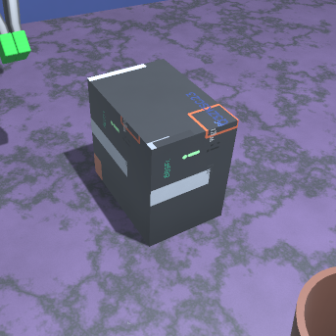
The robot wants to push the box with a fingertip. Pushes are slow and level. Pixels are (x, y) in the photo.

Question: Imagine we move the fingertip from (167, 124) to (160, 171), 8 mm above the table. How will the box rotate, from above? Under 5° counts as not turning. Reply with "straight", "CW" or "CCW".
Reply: CCW
